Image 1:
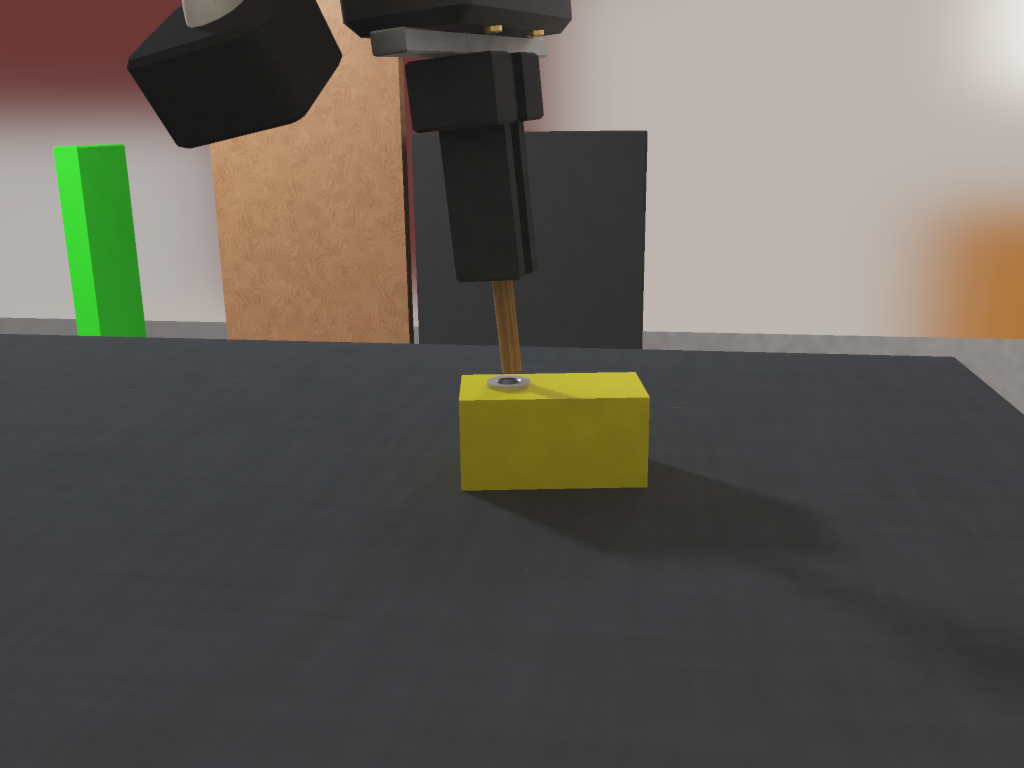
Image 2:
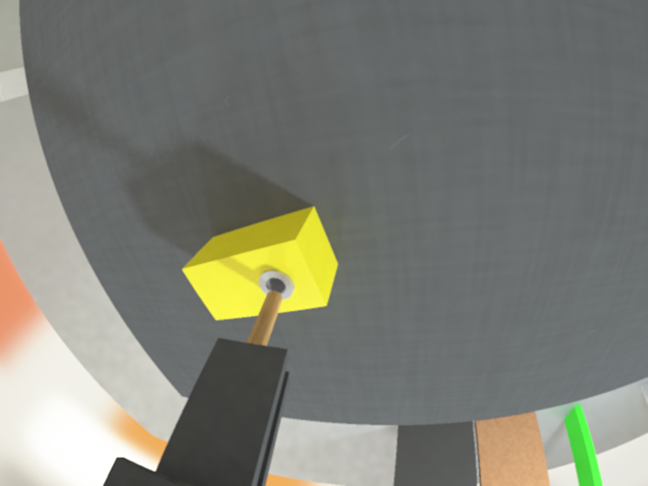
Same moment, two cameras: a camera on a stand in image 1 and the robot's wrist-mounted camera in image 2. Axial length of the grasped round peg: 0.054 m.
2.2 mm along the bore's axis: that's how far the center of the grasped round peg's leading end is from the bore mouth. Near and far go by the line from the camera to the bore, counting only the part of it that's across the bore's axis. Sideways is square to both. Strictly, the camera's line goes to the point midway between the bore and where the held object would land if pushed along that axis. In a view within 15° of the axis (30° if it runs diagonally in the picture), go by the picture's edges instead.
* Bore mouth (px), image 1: (508, 380)
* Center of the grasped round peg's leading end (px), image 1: (512, 371)
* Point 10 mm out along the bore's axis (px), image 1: (508, 350)
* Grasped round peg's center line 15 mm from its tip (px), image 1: (507, 326)
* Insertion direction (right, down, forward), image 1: [0.01, 0.96, 0.26]
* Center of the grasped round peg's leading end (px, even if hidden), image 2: (274, 296)
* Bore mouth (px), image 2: (275, 286)
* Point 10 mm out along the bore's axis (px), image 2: (267, 303)
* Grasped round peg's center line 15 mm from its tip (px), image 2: (264, 323)
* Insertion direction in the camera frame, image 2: [0.19, -0.50, 0.85]
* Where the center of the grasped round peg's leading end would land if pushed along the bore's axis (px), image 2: (276, 293)
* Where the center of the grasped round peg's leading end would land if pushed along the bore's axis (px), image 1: (512, 378)
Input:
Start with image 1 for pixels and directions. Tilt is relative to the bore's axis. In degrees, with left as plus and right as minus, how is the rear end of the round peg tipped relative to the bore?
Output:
+5°
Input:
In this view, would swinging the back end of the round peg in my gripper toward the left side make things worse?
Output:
Yes
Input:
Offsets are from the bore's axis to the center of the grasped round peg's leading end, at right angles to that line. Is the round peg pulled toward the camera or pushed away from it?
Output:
pushed
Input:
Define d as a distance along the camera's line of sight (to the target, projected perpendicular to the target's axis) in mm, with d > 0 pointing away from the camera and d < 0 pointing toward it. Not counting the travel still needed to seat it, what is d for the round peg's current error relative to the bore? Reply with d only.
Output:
3.2
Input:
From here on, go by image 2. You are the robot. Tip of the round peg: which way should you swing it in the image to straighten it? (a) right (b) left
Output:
a
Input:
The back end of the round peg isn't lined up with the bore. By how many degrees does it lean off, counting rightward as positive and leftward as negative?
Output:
+3°
